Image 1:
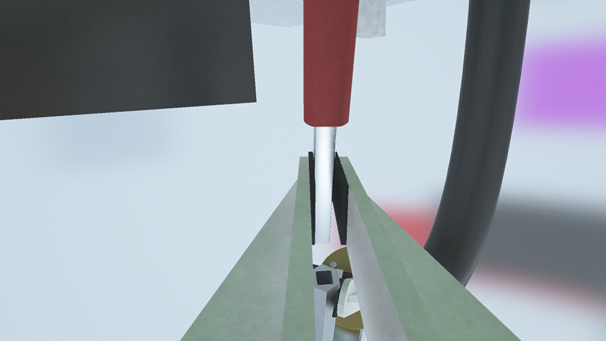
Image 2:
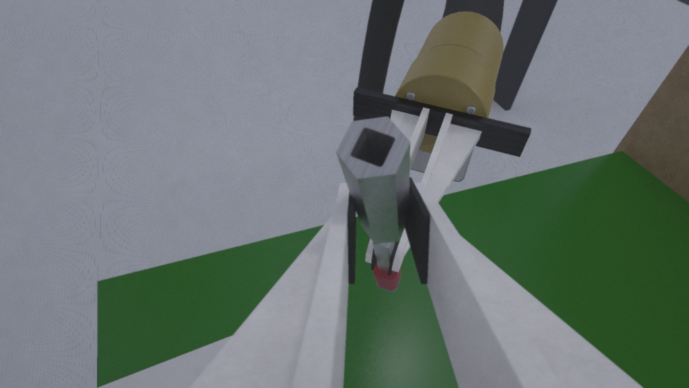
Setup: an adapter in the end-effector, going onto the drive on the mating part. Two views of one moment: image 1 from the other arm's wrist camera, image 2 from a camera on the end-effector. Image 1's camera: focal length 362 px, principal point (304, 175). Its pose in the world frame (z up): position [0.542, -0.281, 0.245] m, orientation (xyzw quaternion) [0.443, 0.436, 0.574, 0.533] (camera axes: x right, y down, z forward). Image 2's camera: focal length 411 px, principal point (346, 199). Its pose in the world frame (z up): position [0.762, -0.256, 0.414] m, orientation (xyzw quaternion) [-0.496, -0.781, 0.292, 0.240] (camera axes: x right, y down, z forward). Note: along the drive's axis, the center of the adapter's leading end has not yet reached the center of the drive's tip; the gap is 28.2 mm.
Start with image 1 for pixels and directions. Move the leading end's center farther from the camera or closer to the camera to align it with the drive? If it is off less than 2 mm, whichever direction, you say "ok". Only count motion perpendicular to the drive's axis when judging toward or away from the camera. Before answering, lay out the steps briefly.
Image 1: leading end at (324, 277), drive at (320, 237)
Image 2: leading end at (384, 222), drive at (382, 237)
Let g be the gap along the axis, d the offset away from image 1's camera, and s the offset to the right in image 1
s ≈ 2.3 mm
In image 1 it looks 16.4 mm out along the axis: 0.65 g - 0.76 d + 0.01 s = 16.4
In image 2 it looks 4.2 mm out along the axis: 0.26 g - 0.9 d - 0.35 s = 4.2
Solving: g = 28.2 mm, d = 2.6 mm
Final answer: closer

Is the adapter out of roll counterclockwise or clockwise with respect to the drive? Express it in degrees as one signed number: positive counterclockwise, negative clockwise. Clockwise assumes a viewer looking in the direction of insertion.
-6

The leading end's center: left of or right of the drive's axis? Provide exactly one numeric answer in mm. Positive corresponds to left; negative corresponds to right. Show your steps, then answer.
Leading end at (324, 277), drive at (320, 237)
Gap along the axis ≈ 28.2 mm
Pushed straight on, it lands at (326, 232)
Its miss has a component of 6.1 px right
Scale that way ≈ 2.72 px/mm
Offset = 6.1 / 2.72 = 2.2 mm
Final answer: -2.2
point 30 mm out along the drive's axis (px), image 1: (318, 285)
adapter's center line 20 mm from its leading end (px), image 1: (322, 303)
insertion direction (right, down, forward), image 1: [0.00, -0.77, -0.64]
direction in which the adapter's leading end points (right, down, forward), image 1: [0.01, -0.77, -0.64]
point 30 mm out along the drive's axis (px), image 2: (379, 211)
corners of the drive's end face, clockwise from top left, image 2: (378, 228), (392, 232), (387, 246), (373, 242)
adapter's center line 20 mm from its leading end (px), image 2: (380, 199)
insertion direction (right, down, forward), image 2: [0.12, 0.35, 0.93]
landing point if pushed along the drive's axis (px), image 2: (387, 246)

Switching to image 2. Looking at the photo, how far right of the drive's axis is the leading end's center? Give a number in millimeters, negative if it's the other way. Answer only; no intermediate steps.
1.4

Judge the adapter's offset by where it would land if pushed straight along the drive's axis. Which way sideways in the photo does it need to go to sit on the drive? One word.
left
